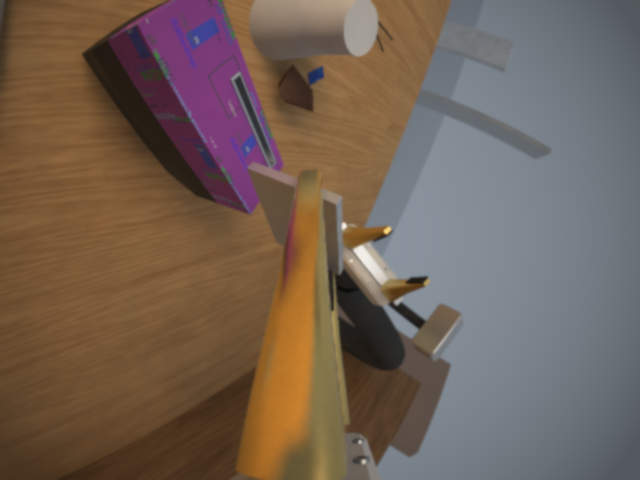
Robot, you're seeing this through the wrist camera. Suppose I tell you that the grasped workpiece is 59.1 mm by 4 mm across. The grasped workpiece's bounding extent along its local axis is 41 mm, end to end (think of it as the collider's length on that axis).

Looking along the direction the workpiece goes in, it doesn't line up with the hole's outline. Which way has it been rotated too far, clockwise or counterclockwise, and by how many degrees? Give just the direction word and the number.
clockwise 5
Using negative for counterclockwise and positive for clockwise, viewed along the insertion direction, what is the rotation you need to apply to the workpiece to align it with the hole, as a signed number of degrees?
-5°
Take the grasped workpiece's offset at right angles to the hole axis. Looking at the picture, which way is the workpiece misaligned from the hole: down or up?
Down
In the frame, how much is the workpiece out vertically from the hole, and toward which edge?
39.0 mm, toward the bottom edge
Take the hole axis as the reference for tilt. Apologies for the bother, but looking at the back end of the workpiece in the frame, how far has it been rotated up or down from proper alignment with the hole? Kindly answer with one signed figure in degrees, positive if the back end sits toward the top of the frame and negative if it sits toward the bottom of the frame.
-6°
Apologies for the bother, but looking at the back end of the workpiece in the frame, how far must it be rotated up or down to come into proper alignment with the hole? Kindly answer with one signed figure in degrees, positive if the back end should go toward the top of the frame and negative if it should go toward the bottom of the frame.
+6°
